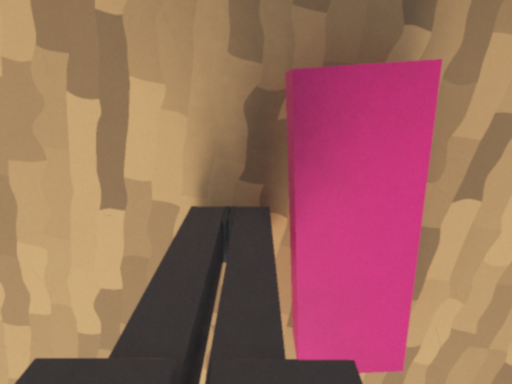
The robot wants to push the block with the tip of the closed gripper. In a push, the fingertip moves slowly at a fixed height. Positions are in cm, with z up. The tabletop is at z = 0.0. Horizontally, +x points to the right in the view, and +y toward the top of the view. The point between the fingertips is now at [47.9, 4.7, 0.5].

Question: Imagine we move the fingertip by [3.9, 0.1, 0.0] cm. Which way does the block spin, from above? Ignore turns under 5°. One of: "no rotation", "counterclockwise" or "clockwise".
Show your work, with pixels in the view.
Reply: The push goes from [231, 225] to [331, 222].
In the view, it goes mostly right.
The center of mass is at [347, 231]. Projected to the push's height, it's at [343, 224].
The push's line passes through the center of mass.
Pushing right, through the center of mass, slides it with almost no turn.
Answer: no rotation
